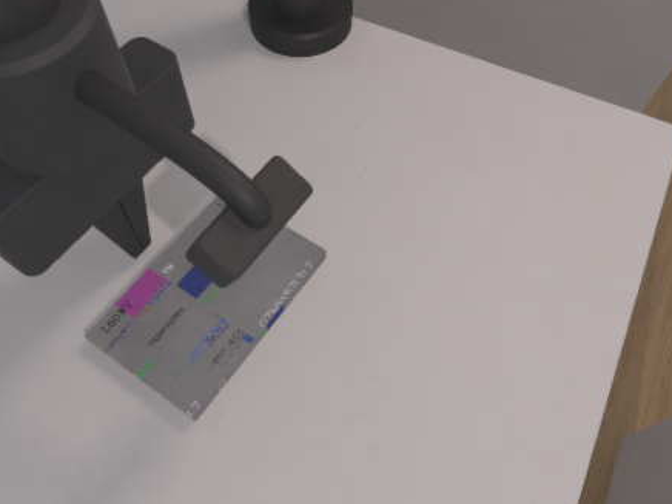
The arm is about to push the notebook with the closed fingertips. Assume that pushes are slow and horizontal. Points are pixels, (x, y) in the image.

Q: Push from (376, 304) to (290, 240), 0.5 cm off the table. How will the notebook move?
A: It slides, and turns counterclockwise by about 15° (seen from above).
